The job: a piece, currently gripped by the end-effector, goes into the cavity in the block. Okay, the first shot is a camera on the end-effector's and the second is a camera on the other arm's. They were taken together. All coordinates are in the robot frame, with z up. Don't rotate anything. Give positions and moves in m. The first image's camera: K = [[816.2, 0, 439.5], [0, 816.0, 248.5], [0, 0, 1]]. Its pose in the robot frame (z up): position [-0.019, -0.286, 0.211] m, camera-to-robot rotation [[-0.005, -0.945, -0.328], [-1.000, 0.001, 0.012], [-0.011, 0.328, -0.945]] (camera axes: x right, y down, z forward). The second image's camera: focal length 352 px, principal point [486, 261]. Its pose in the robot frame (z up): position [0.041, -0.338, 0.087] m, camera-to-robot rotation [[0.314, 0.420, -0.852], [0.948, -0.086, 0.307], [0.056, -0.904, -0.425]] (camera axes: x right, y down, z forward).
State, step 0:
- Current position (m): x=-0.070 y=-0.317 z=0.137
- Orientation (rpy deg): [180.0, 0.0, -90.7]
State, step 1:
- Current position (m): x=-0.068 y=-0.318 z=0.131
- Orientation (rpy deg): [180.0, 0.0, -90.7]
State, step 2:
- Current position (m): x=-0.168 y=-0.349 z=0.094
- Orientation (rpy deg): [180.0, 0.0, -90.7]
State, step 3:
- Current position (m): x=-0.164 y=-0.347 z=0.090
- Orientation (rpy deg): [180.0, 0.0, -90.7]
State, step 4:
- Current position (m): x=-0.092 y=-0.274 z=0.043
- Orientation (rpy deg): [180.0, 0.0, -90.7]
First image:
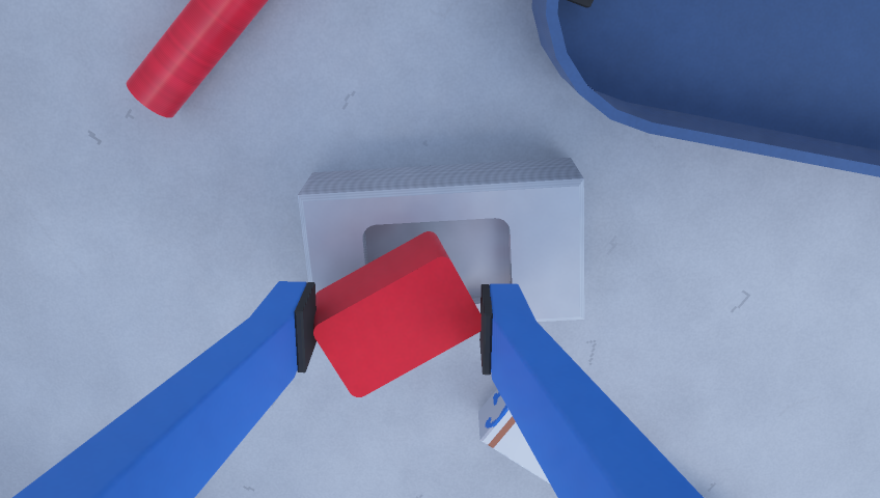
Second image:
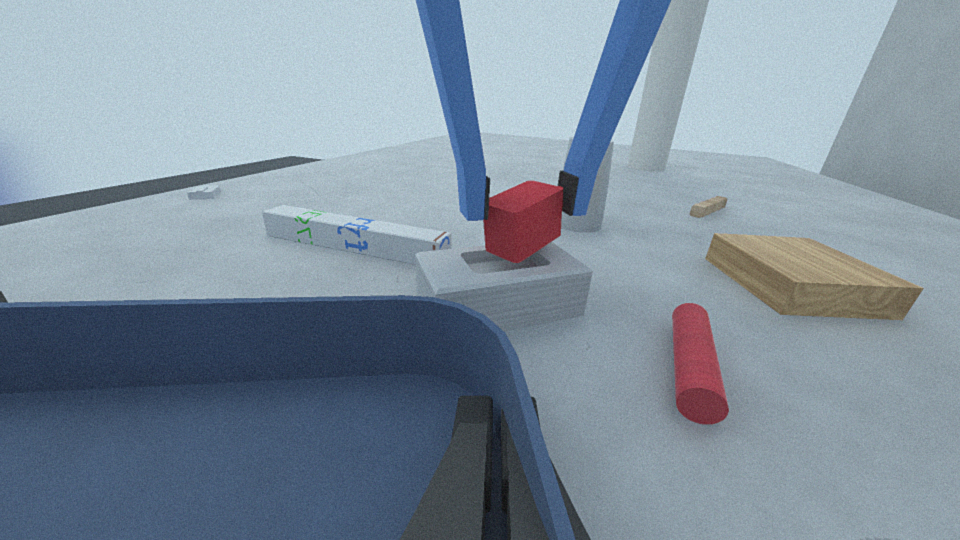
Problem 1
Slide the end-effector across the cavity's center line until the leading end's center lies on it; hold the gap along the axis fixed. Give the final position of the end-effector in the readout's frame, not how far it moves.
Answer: x=-0.086 y=-0.285 z=0.043

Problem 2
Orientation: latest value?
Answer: [180.0, 0.0, -90.7]
